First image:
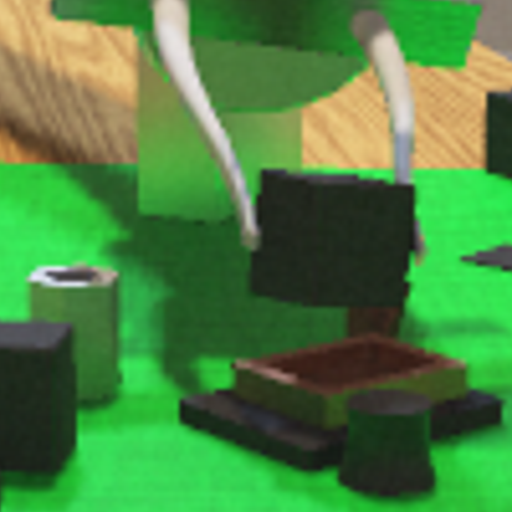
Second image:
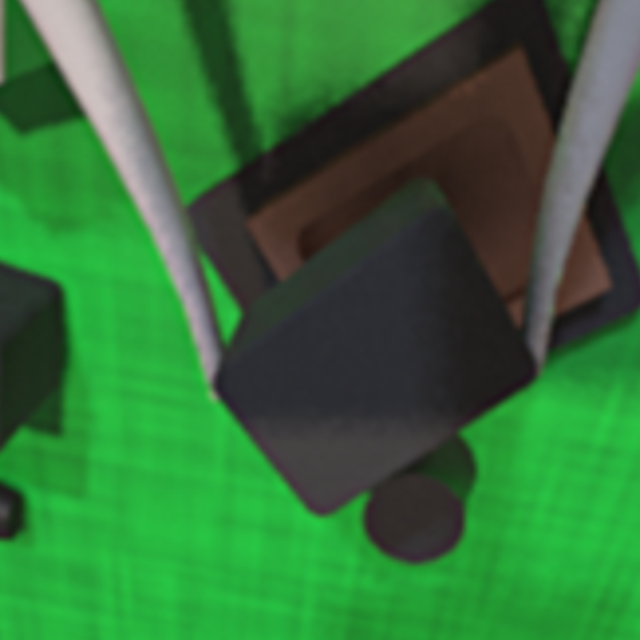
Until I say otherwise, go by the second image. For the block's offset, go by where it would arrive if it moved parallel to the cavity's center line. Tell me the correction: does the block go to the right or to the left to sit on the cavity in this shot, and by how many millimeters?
To the right, 6.5 millimeters
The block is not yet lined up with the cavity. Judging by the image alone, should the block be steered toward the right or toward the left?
Toward the right
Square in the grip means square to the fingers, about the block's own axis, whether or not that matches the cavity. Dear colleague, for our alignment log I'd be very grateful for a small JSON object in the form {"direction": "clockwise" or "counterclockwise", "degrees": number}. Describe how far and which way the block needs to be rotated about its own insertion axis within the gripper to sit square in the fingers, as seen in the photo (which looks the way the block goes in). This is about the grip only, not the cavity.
{"direction": "clockwise", "degrees": 31}
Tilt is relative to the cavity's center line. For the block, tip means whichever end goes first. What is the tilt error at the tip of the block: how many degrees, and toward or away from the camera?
9° away from the camera
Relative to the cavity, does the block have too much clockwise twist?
No.
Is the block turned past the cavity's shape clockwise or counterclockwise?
counterclockwise
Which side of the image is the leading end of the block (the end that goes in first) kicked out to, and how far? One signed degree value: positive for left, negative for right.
5°
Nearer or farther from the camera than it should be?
farther
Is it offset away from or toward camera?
Away
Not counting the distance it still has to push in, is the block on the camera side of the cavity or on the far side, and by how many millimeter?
On the far side, 5.6 mm.
